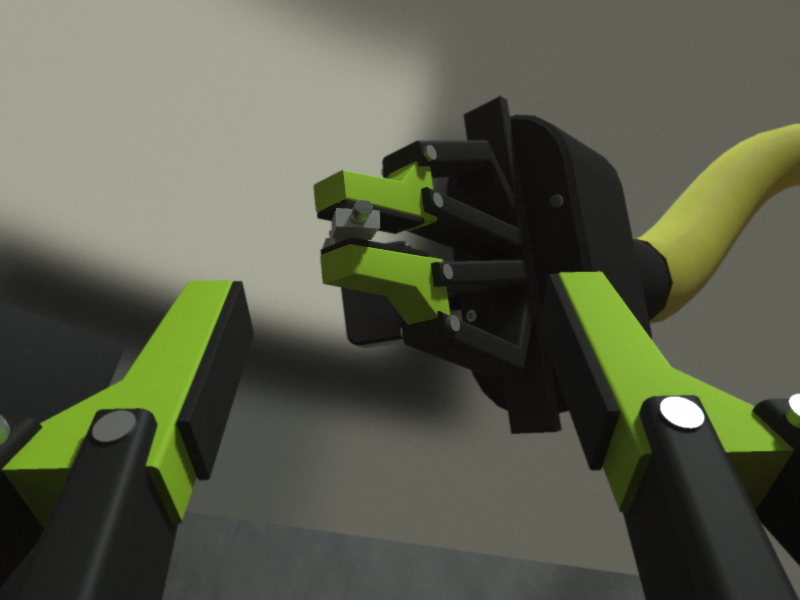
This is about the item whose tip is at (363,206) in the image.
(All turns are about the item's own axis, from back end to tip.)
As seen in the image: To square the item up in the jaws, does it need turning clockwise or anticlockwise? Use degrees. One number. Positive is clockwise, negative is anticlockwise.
-5.3
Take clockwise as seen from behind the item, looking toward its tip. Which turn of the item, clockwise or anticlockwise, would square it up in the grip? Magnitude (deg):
5.3° clockwise
